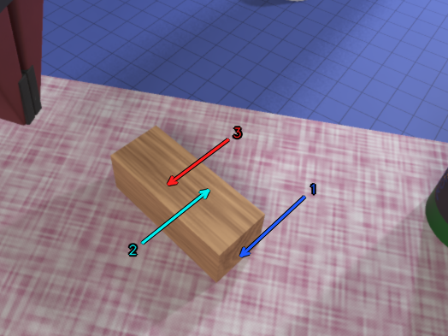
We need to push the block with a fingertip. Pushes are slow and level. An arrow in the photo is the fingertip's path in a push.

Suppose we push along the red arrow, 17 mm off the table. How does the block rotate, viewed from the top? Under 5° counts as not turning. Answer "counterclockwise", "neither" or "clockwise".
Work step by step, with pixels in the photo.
The push goes from (227, 139) to (168, 184).
In the photo, it goes mostly left.
The center of mass is at (184, 199).
The push's line passes above the center of mass.
Pushing left, above the center of mass, turns it counterclockwise.
Answer: counterclockwise
